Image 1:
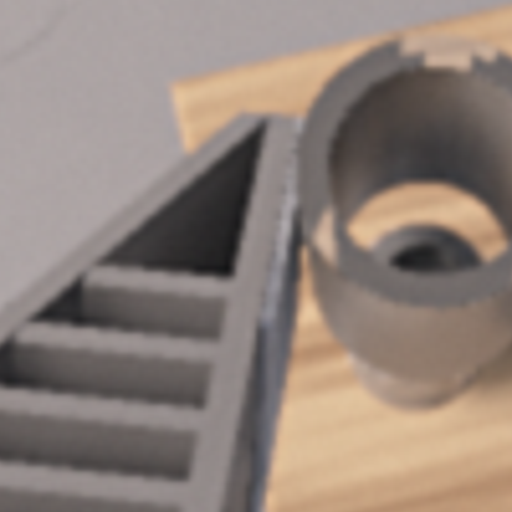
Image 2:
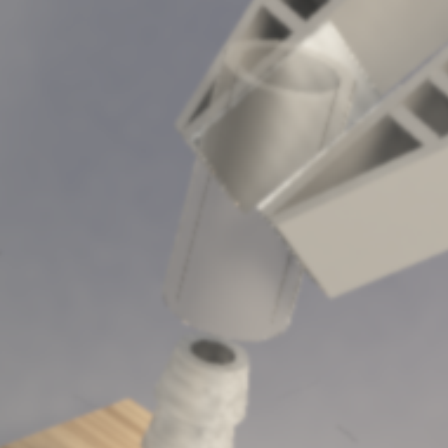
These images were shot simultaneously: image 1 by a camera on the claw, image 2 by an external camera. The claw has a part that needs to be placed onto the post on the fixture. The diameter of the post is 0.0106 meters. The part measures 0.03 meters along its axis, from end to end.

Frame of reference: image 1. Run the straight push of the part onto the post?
Yes. It's lined up and straight, so guide it straight on.
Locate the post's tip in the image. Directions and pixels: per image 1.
x=422, y=283
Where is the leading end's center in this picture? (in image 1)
x=424, y=268
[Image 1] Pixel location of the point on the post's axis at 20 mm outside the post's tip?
x=428, y=226
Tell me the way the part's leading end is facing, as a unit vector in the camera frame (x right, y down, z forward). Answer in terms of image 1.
[0.01, 0.19, 0.98]
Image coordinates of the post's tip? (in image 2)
x=213, y=352
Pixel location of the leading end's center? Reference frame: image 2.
x=225, y=307
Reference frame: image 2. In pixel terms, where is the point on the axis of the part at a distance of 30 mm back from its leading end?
x=289, y=69
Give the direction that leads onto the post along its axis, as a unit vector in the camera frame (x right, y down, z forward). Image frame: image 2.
[-0.16, 0.87, 0.46]
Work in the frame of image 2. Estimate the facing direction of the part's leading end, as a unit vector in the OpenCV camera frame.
[-0.16, 0.87, 0.46]
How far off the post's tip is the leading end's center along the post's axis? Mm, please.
6 mm
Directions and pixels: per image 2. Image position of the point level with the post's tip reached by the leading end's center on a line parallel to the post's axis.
x=213, y=352
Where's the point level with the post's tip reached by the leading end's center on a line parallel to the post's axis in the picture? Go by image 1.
x=422, y=283
